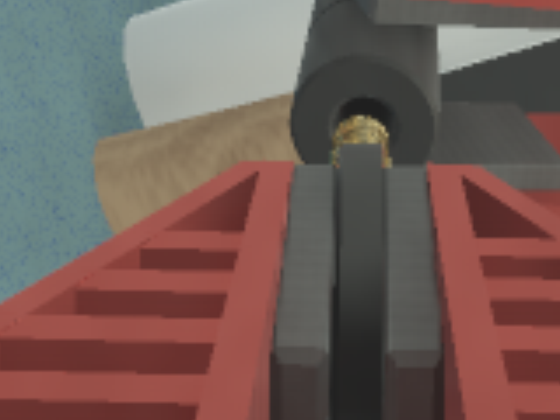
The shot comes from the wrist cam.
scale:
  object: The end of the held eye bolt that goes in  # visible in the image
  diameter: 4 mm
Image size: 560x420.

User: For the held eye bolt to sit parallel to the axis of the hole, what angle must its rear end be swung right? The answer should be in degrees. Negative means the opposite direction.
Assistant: -2
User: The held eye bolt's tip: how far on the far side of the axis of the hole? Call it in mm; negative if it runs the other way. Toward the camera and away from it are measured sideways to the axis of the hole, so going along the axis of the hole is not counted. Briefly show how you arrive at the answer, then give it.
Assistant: Tip at (360, 142), hole at (364, 127)
Gap along the axis ≈ 6.3 mm
Pushed straight in, it lands at (364, 102)
Its miss has a component of 24.5 px closer to the camera
Scale that way ≈ 12.56 px/mm
Offset = 24.5 / 12.56 = 2.0 mm
Final answer: -2.0
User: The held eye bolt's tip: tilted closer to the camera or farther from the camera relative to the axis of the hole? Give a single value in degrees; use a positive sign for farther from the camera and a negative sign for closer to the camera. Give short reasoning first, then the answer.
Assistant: If it were straight, the held eye bolt would be seen about 26° from end-on
It's seen about 23° from end-on
Its rear end leans 26 - 23 = 3° closer to the camera, so its tip points farther from the camera
Final answer: 3
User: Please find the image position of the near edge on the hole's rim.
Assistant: (366, 99)
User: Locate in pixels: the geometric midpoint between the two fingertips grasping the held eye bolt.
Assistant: (358, 266)
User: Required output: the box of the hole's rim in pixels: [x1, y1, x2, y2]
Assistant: [334, 99, 393, 154]
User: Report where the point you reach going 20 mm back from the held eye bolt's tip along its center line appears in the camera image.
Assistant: (358, 291)
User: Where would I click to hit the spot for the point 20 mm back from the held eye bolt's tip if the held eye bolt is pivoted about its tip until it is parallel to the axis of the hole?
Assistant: (343, 308)
